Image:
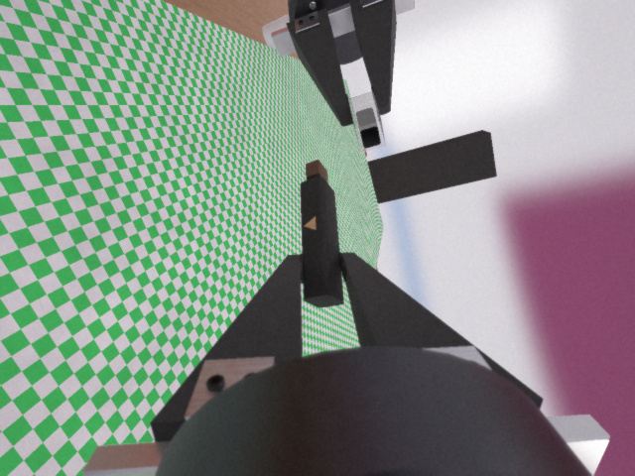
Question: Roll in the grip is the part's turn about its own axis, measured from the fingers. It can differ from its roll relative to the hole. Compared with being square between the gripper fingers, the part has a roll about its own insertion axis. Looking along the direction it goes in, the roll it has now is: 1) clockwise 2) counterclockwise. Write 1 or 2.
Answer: 2
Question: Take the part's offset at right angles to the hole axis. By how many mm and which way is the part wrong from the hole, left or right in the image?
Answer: 32.5 mm left
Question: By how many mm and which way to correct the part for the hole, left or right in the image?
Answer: 32.5 mm right
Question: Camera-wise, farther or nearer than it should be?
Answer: Farther
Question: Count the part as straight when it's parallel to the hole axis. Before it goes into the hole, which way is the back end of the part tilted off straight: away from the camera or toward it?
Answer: The back end is tilted 5° away from the camera.
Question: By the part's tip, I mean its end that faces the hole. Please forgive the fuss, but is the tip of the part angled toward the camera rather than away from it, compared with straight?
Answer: Yes
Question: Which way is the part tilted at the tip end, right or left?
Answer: Right
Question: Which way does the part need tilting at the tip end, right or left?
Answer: Left
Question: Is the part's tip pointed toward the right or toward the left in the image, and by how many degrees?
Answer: Toward the right, 3°
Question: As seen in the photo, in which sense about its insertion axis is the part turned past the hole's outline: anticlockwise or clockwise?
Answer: anticlockwise
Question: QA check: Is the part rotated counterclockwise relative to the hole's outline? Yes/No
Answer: Yes
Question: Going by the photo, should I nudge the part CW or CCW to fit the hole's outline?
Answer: Nudge it 9° CW.
